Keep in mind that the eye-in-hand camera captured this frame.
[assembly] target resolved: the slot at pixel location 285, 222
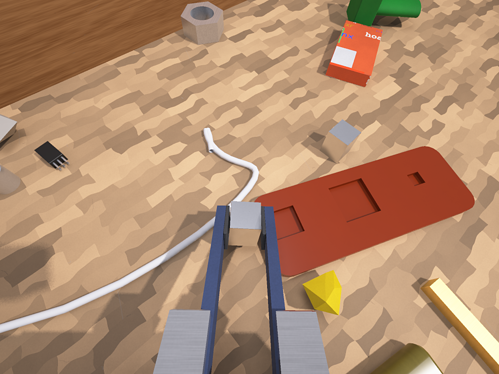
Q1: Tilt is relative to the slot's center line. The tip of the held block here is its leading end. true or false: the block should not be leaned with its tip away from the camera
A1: false
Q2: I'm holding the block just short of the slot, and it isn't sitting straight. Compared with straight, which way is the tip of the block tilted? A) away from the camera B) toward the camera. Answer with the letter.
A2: B
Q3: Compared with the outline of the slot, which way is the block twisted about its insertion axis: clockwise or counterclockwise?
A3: It's twisted clockwise.
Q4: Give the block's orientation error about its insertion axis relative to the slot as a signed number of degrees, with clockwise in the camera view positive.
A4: 20.2°
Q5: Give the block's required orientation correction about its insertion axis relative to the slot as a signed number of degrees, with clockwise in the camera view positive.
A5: -20.2°
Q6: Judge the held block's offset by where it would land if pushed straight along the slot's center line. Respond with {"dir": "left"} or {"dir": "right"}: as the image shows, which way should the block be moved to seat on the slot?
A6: {"dir": "right"}
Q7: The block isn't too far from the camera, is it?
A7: No, it isn't.
